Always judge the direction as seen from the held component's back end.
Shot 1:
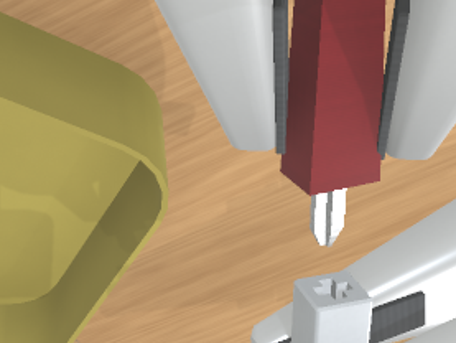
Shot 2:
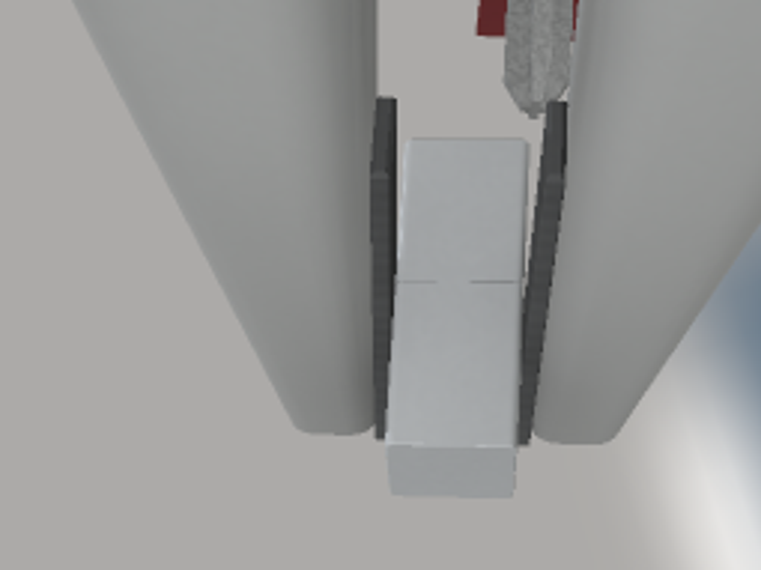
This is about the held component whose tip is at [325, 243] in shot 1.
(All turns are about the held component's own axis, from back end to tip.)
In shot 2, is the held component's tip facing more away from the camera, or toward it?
toward

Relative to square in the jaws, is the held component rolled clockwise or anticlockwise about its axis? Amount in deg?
31° anticlockwise

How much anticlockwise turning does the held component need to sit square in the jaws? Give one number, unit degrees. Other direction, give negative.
-31
